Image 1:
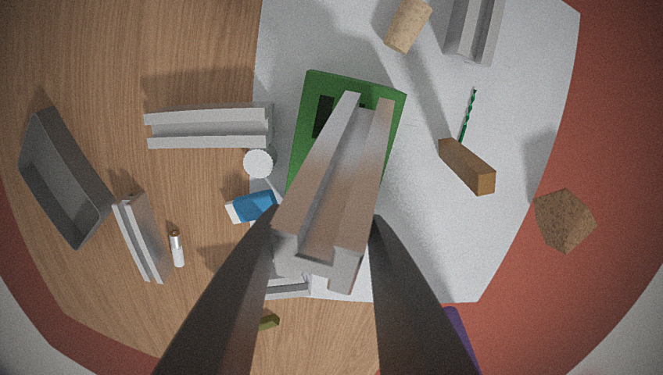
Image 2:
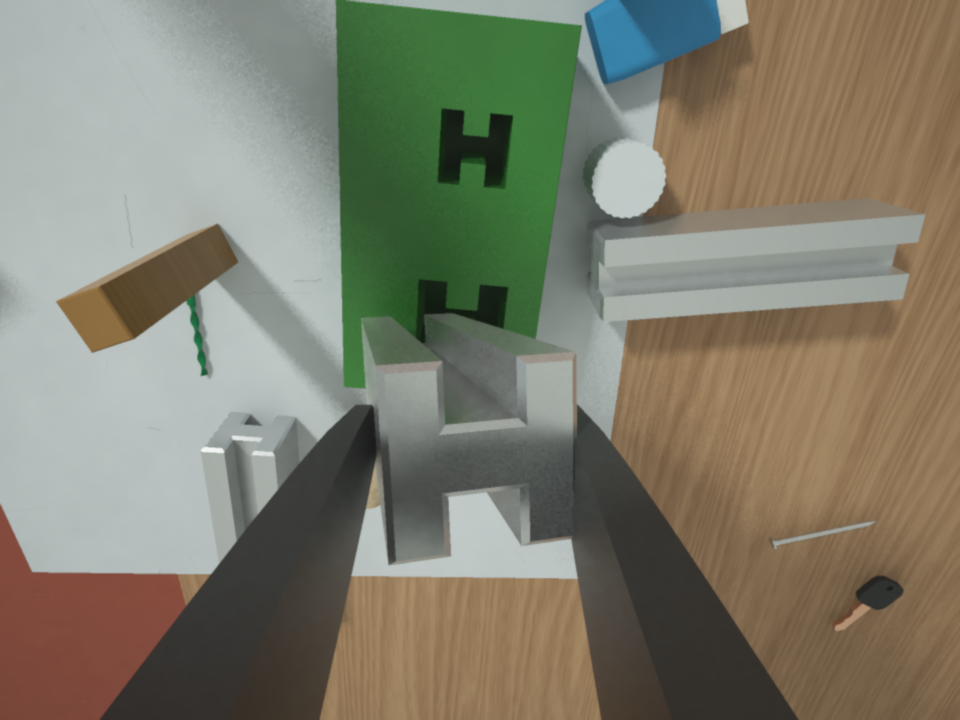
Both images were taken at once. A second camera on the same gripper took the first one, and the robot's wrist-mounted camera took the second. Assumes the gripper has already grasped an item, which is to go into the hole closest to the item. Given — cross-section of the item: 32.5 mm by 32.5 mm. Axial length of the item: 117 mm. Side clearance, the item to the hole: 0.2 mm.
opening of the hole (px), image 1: (337, 121)
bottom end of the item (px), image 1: (366, 116)
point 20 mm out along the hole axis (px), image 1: (338, 127)
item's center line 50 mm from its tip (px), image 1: (351, 158)
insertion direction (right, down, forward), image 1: [0.00, -0.44, 0.90]
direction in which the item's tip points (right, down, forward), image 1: [0.26, -0.66, 0.71]
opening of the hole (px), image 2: (460, 324)
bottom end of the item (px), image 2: (409, 360)
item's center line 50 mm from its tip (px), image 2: (428, 384)
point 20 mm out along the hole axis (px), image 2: (458, 347)
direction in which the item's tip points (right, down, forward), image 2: [-0.22, -0.14, 0.96]
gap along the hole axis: 13 mm
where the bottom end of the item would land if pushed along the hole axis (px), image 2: (413, 345)
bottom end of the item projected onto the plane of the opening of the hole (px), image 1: (364, 112)
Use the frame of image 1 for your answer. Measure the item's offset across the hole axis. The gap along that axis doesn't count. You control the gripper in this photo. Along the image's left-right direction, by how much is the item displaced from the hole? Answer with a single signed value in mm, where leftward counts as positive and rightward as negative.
-19 mm
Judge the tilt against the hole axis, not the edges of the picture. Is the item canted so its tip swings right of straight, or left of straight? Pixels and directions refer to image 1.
Right
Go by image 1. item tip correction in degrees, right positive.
-15.1
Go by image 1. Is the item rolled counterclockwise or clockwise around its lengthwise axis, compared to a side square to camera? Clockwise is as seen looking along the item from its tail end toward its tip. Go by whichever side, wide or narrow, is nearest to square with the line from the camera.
counterclockwise
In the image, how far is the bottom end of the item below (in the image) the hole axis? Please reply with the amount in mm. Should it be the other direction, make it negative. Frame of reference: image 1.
-6
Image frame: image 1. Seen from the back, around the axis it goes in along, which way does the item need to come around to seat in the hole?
Clockwise
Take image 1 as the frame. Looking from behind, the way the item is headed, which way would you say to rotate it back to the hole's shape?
Clockwise.
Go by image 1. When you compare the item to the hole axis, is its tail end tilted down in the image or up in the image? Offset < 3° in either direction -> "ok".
down
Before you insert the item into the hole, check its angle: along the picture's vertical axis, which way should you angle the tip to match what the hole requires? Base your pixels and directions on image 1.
Down
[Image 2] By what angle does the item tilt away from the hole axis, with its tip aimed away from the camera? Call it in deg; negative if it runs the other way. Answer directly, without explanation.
20.3
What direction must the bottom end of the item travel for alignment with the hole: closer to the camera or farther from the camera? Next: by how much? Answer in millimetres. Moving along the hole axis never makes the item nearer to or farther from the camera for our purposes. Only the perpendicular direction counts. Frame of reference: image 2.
closer, 12 mm
